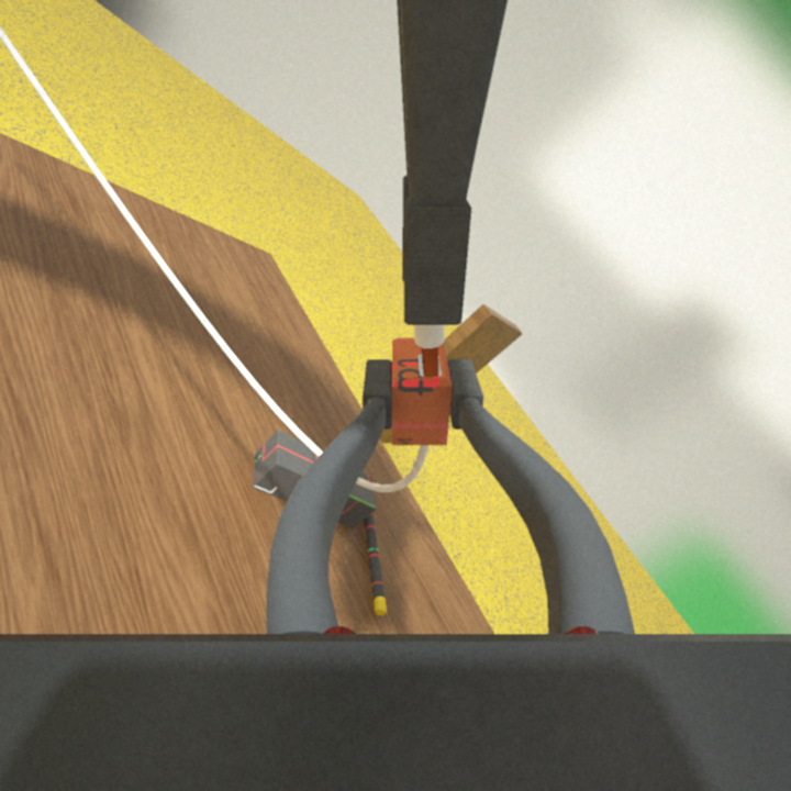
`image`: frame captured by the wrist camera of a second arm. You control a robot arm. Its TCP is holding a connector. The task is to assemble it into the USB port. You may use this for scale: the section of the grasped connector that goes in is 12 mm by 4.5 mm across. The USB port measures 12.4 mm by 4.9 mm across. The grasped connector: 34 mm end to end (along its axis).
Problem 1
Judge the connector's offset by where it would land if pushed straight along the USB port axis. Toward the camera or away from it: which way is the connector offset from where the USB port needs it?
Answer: Toward
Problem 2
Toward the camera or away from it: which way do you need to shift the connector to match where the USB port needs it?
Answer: Away
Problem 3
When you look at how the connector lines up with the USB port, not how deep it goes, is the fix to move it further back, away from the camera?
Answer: Yes
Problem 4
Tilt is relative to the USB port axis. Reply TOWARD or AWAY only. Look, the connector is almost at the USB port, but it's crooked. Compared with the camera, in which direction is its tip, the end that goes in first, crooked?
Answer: AWAY
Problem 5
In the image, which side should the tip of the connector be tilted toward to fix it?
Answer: Left
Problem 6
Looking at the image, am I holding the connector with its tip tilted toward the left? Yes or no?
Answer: No
